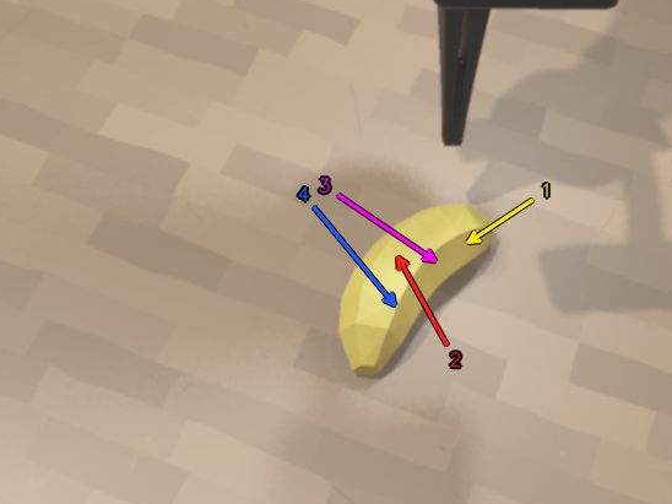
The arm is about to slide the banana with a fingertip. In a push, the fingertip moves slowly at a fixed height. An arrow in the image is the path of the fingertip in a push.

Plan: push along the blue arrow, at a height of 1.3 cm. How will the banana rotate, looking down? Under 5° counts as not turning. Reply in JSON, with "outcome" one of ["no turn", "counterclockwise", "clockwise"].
{"outcome": "counterclockwise"}
